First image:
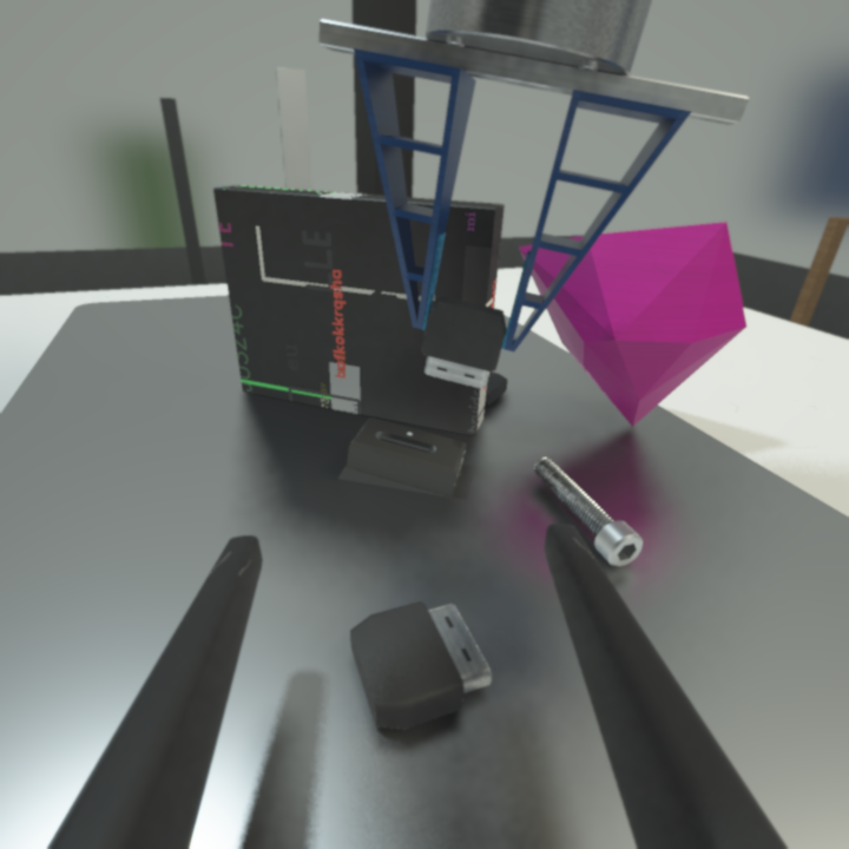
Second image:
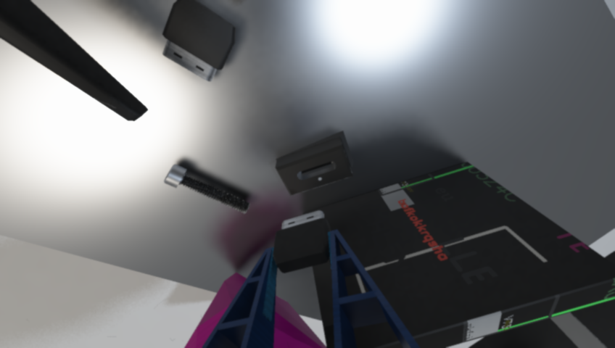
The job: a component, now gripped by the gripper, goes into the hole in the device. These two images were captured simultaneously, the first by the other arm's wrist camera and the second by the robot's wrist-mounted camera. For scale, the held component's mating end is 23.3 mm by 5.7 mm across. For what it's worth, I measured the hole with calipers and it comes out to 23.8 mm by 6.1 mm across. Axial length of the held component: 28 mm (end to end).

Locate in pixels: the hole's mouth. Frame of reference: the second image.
[316, 170]
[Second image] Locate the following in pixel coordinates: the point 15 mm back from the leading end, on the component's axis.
[302, 240]
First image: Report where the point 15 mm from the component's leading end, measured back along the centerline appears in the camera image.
[463, 340]
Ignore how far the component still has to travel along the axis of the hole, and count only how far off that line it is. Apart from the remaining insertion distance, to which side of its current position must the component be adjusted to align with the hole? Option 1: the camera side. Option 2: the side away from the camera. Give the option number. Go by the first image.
1
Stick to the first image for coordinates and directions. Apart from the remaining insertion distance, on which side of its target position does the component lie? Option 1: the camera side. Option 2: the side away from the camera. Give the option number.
2
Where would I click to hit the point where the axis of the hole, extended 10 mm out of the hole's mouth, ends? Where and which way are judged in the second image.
[317, 180]
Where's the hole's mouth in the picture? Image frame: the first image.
[405, 441]
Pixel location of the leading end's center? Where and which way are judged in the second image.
[302, 219]
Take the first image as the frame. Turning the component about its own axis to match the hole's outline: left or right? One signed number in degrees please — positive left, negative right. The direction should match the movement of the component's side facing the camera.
0
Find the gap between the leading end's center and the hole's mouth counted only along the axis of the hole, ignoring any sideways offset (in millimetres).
25.8
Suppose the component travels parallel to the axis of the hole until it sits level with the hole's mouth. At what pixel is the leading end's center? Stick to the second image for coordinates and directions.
[303, 189]
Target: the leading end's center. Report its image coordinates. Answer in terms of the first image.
[455, 378]
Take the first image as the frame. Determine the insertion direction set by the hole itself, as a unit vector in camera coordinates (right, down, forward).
[-0.17, 0.85, 0.50]
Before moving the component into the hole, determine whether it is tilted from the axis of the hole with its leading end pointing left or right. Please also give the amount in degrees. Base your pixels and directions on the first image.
0 degrees
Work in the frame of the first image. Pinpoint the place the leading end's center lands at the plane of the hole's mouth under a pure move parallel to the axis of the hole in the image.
[442, 437]
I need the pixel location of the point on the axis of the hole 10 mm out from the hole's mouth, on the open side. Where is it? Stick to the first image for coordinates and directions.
[409, 419]
